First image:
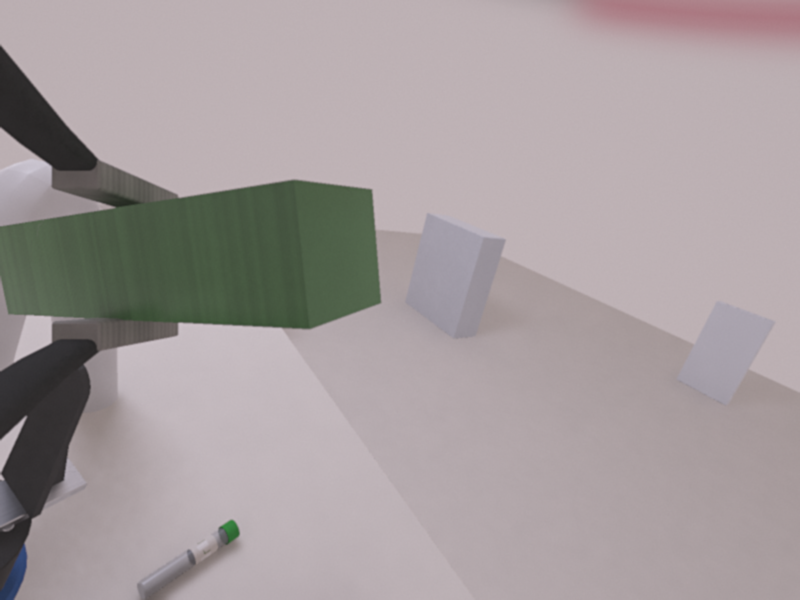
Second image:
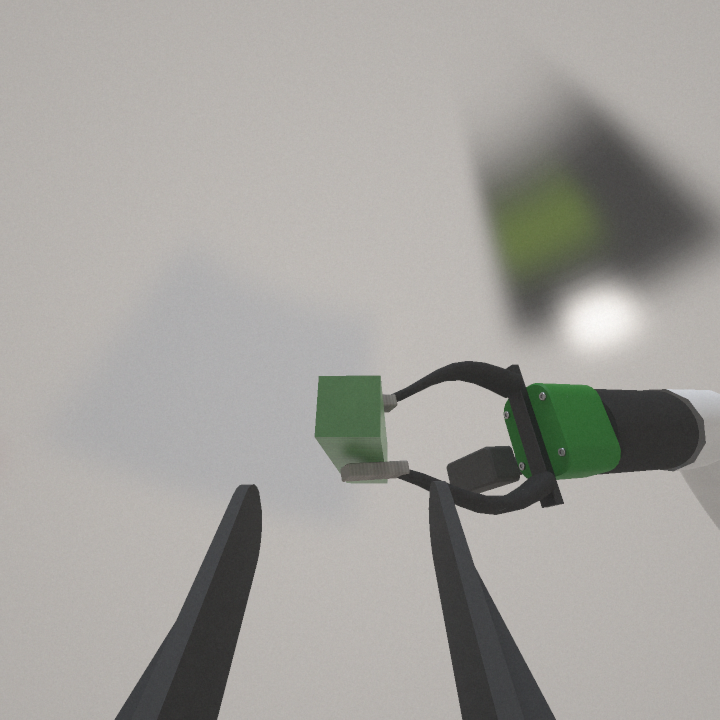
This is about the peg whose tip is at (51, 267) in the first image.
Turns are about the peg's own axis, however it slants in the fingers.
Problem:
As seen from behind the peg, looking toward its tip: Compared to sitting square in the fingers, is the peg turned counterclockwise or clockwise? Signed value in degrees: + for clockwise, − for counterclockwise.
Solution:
-9
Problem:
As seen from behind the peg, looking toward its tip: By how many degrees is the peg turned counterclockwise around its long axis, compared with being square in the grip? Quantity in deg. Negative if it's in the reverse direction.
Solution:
+9
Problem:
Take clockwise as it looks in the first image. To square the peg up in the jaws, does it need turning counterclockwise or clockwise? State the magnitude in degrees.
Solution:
clockwise, 9 deg
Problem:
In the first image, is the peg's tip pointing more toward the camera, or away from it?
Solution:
away
